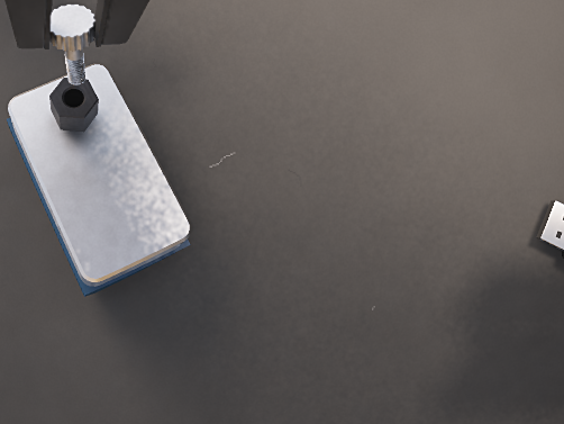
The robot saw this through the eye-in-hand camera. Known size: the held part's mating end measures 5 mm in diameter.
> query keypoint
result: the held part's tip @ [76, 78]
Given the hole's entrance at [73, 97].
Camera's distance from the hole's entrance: 16.2 cm
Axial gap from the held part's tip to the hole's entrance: 12 mm
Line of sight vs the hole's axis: 24°
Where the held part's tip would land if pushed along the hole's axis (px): [77, 96]
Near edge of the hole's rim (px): [74, 106]
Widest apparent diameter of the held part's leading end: 18 px
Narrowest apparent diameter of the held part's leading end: 13 px
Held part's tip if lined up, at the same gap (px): [73, 79]
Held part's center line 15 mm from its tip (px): [72, 39]
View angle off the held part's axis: 42°
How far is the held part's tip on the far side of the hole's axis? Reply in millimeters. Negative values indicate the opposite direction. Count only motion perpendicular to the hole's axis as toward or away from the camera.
0
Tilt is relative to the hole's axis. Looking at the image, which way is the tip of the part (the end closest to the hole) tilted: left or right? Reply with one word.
right
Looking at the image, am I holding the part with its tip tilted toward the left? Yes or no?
No
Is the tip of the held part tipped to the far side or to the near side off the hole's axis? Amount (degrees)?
16° to the near side
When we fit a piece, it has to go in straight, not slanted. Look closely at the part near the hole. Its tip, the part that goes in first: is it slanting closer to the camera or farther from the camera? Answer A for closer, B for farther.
A
